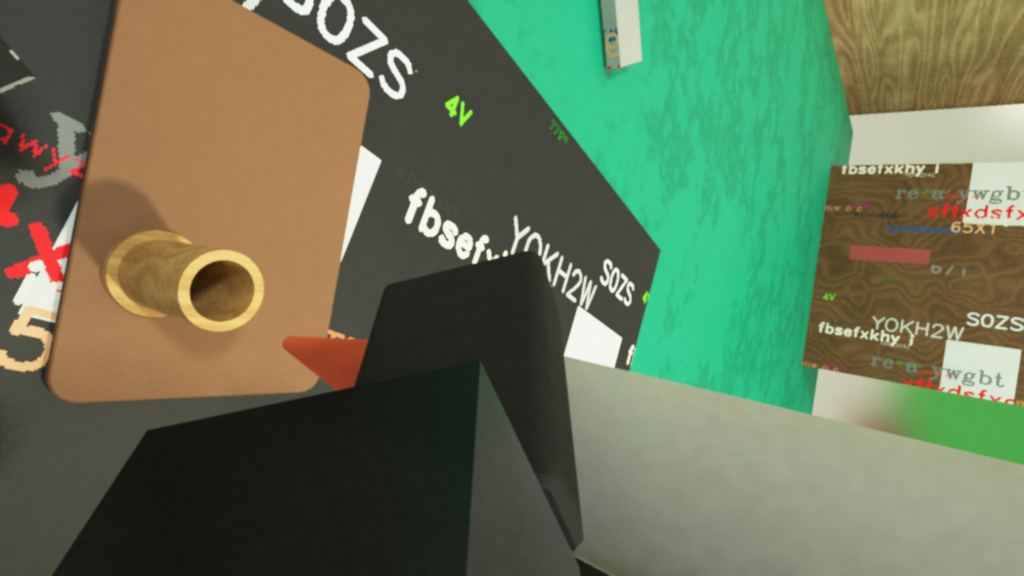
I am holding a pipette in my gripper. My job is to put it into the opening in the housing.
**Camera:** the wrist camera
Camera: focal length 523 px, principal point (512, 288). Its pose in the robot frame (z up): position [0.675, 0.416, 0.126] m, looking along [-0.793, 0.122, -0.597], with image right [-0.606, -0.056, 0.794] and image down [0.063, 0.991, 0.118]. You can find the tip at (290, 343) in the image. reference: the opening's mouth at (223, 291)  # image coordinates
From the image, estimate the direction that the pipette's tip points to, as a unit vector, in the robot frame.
[-0.06, 0.01, -1.00]
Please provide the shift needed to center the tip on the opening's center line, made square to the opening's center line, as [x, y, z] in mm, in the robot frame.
[-4.8, -3.5, 0.0]
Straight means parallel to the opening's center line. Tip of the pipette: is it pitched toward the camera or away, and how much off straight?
Away, 3.2°
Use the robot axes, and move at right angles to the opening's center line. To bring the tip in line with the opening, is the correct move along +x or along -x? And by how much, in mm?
4.8 mm -x
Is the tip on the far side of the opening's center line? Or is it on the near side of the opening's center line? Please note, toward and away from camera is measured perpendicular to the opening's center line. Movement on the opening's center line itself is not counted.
Near side
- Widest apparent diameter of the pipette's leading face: 16 px
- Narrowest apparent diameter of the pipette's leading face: 14 px
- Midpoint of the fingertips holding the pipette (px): (511, 388)
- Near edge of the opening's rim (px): (191, 280)
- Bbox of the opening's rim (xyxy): [189, 259, 254, 321]
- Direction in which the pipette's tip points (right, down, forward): [-0.76, -0.11, 0.64]
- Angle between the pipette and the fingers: 55.0°
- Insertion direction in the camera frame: [-0.79, -0.12, 0.60]
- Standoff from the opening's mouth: 31.6 mm
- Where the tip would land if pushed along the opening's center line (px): (196, 312)
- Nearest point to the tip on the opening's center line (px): (319, 316)
